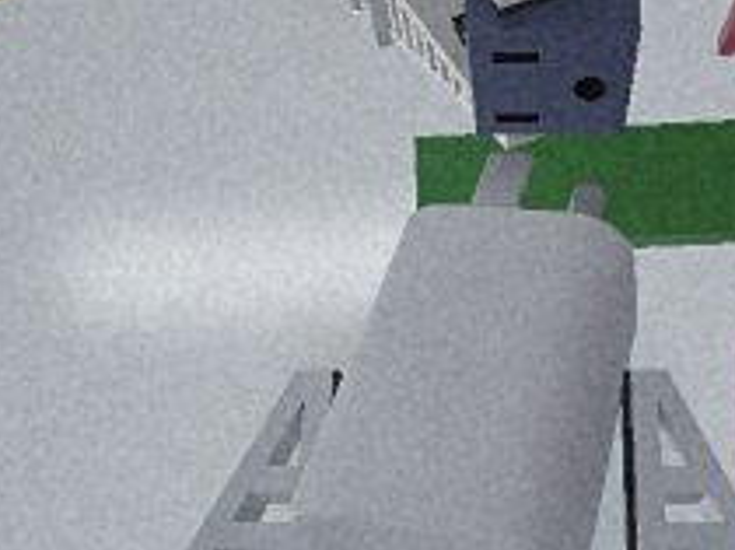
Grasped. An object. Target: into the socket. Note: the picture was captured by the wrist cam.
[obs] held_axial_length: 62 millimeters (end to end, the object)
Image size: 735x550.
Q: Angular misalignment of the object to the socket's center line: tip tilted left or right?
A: Right
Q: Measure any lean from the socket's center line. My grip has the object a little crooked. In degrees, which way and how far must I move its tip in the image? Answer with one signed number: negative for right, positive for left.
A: 12.6°
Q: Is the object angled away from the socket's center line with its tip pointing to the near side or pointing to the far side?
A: Far side
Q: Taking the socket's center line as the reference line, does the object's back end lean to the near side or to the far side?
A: Near side
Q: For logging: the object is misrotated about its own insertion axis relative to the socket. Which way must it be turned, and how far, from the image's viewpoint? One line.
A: clockwise 9.2 degrees
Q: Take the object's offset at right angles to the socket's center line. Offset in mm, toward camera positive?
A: -4.8 mm
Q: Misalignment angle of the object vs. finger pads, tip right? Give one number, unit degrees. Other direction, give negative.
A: +12.9
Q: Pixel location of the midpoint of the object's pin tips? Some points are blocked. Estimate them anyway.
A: (551, 190)
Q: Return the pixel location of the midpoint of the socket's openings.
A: (550, 89)
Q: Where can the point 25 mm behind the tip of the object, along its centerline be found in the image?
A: (512, 321)
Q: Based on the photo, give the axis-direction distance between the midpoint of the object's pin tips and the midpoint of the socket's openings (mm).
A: 14.2
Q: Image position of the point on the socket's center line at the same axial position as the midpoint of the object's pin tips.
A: (551, 171)
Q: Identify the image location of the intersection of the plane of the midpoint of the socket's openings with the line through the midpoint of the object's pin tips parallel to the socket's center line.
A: (550, 110)
